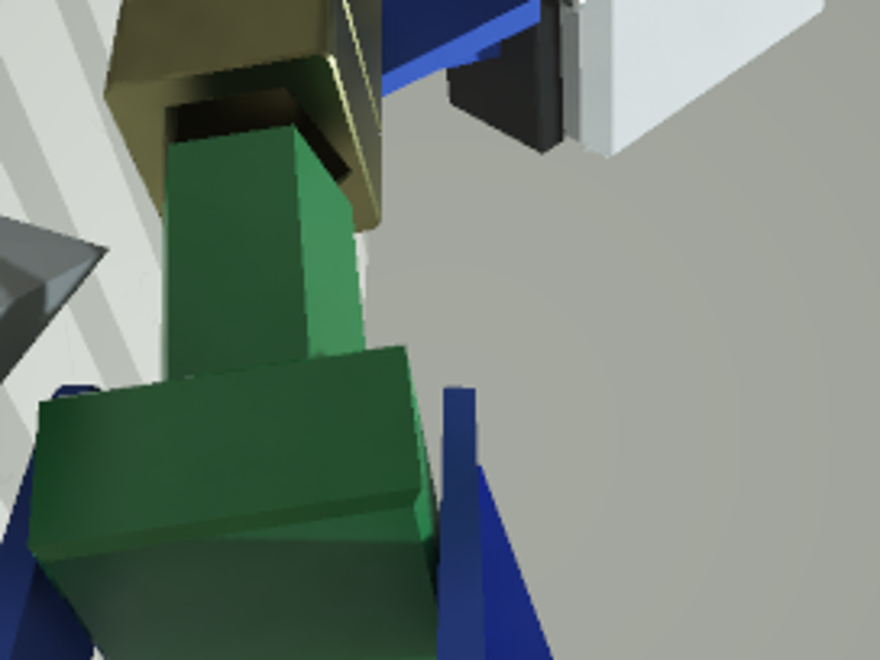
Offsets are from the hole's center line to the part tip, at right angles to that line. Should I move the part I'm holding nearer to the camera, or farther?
I should move it farther.
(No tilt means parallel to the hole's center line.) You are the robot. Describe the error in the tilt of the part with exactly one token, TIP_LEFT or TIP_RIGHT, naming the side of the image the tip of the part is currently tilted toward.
TIP_LEFT
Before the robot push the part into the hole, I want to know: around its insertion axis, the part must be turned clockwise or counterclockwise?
Counterclockwise
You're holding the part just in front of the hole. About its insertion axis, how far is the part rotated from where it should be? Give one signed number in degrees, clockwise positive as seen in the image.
+4°
